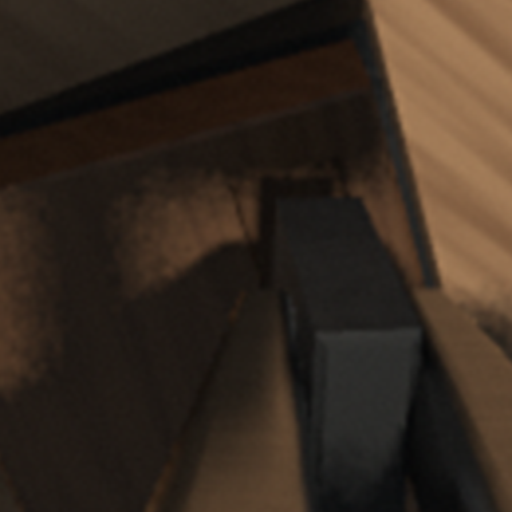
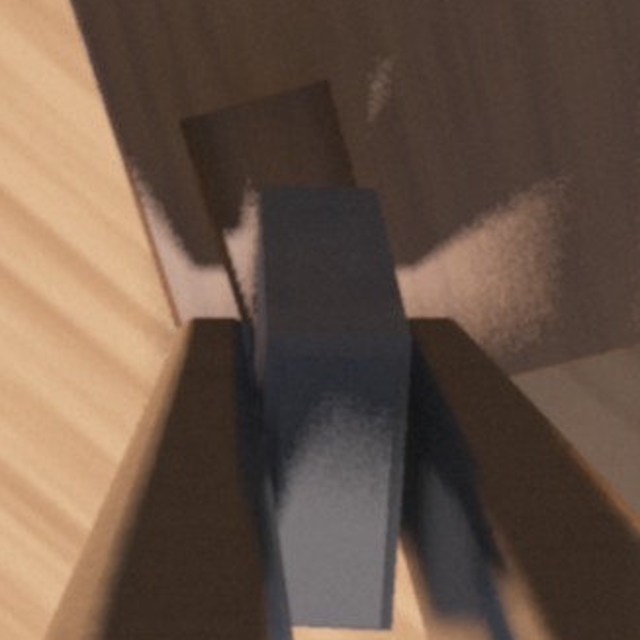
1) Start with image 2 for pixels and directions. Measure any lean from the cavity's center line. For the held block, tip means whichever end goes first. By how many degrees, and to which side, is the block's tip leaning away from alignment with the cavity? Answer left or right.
3 degrees, right
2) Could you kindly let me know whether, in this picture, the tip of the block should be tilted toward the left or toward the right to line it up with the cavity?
The tip should be tilted toward the left.
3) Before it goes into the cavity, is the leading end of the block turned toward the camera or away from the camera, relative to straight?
away
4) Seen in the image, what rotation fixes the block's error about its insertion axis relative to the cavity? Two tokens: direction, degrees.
anticlockwise 17
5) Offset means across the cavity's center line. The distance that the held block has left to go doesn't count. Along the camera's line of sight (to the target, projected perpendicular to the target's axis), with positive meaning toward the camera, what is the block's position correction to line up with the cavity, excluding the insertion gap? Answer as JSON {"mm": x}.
{"mm": 2.6}
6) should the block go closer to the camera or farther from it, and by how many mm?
closer to the camera, 2.6 mm
